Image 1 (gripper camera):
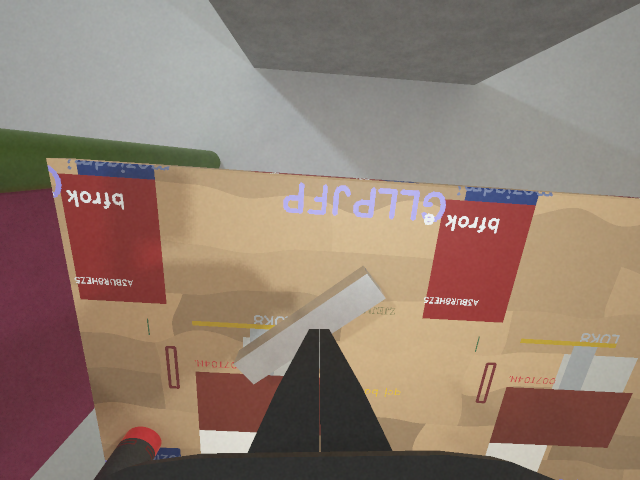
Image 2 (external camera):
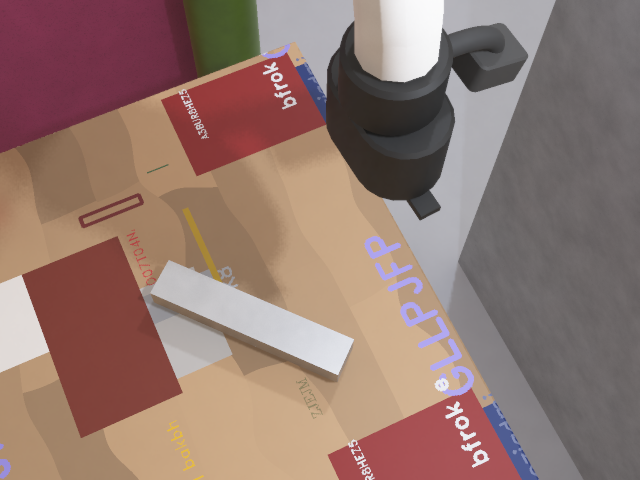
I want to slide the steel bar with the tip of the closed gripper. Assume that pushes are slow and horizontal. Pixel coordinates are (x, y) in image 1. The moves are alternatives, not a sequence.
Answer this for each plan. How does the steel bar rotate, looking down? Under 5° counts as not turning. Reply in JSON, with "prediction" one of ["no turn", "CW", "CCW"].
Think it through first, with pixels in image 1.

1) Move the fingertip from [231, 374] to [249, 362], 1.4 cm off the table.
Center of mass: [307, 326]
Looking along the push, its line passes 0.4 cm left of the center of mass.
That leaves almost no lever to turn it.
Answer: {"prediction": "no turn"}

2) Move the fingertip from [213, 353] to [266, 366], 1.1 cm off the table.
Center of mass: [307, 326]
Looking along the push, its line passes 6.5 cm right of the center of mass.
Pushing on the right turns it counterclockwise.
Answer: {"prediction": "CCW"}
